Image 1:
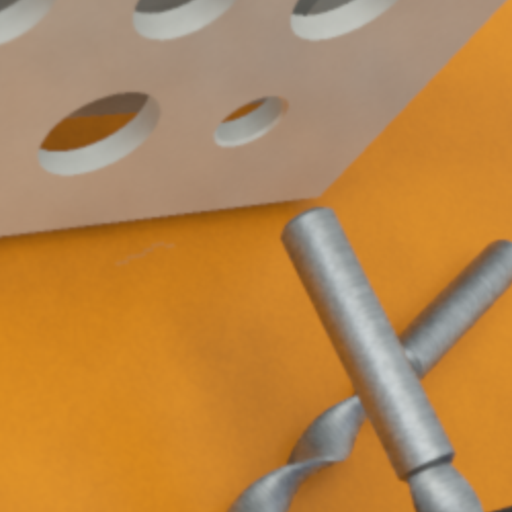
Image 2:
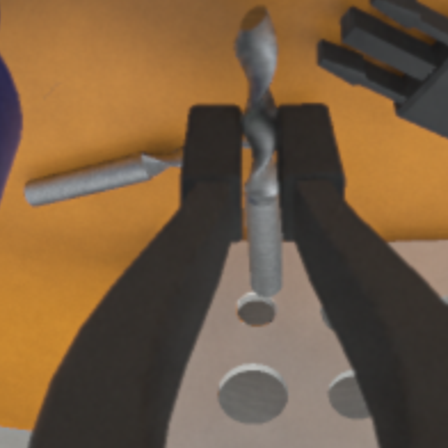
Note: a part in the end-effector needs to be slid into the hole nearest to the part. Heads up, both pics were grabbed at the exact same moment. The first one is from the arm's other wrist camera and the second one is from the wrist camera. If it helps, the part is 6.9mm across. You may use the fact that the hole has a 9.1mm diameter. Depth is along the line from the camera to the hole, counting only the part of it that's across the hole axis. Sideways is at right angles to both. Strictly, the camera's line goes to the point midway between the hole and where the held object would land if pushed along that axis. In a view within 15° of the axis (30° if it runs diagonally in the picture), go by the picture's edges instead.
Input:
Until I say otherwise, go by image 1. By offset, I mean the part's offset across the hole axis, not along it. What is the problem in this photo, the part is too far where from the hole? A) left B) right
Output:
B
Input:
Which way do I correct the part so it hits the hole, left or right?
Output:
left
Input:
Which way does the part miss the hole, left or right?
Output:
right
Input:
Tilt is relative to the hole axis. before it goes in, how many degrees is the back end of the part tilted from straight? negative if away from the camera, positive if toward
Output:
-2°
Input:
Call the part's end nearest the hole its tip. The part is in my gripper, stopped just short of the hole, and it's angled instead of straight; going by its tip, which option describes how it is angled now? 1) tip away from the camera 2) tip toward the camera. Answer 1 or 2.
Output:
2
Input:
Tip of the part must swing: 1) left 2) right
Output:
2
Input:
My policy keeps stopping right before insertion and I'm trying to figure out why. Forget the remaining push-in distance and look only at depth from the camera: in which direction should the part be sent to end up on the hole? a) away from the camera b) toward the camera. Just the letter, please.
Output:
a
